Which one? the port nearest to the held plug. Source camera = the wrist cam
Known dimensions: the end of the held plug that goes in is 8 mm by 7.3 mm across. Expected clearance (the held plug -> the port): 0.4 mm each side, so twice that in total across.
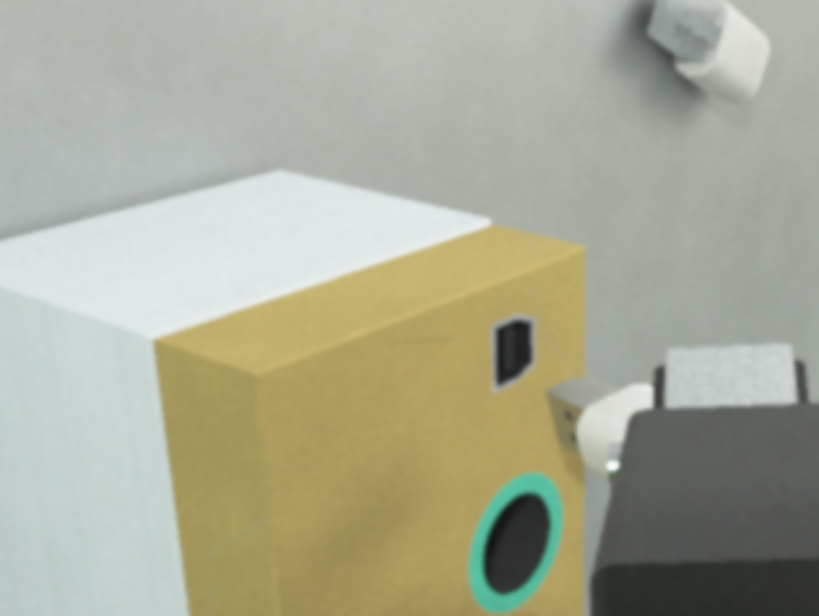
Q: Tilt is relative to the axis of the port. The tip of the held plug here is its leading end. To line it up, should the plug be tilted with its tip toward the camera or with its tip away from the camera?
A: Tilt it 23.7° with its tip toward the camera.
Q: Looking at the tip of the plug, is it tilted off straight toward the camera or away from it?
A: Away
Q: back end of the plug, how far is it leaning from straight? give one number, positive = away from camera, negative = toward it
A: -23.7°
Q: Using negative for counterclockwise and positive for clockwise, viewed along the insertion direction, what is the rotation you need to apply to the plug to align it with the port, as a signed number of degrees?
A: +10.9°
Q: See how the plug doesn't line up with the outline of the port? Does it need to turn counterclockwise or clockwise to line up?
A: clockwise
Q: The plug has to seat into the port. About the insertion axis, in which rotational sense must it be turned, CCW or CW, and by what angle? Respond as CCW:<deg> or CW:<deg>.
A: CW:10.9
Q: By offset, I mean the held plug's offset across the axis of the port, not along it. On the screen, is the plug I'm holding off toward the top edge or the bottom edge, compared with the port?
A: bottom
